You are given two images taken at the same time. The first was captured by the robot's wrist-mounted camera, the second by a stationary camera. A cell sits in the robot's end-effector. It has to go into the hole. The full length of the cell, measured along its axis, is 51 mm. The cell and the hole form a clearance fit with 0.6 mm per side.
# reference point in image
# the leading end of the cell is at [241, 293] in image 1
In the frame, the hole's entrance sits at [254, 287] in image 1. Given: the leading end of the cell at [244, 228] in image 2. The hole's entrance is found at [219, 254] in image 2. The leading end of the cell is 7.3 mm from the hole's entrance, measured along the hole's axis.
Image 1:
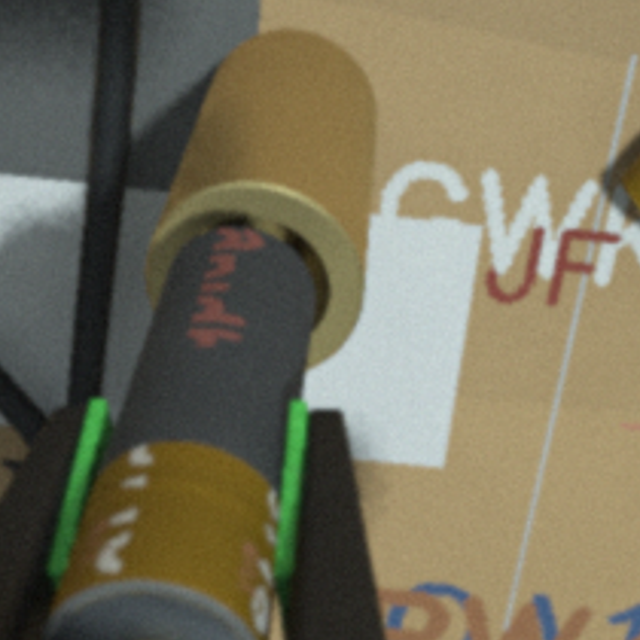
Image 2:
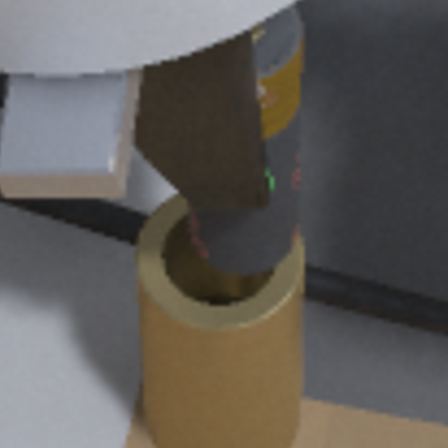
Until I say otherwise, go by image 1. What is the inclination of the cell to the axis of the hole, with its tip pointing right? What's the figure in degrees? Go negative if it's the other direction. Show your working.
Tip at [241, 293]
30 mm back along its center line: [196, 481]
If it were straight, that would be at [196, 481]
The difference has a component of 0.0 px left
At about 13.21 px/mm, that's 0.0 / 13.21 = 0.0 mm
Its tail end leans asin(0.0 / 30) = 0° that way
Final answer: 0

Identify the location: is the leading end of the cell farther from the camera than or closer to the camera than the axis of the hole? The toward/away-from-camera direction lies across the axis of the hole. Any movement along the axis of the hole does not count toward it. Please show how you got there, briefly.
Image 1: tip at [241, 293], hole at [254, 287]
Image 2: tip at [244, 228], hole at [219, 254]
Let g be the gap along the axis, d the offset away from image 1's camera, and s the offset to the right in image 1
s ≈ -1.2 mm
In image 1 it looks 0.8 mm out along the axis: 0.48 g + 0.88 d + 0.01 s = 0.8
In image 2 it looks 3.3 mm across the axis (right is positive): -0.92 d - 0.4 s = 3.3
Solving: g = 7.3 mm, d = -3.1 mm
Final answer: closer

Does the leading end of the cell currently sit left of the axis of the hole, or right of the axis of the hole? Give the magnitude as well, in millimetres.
1.2 mm left
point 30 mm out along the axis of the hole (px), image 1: [216, 459]
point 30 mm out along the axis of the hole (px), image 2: [217, 141]
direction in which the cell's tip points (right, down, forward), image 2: [0.01, 0.37, 0.93]
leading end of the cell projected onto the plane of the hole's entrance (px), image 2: [244, 255]
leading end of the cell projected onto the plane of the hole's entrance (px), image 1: [249, 258]
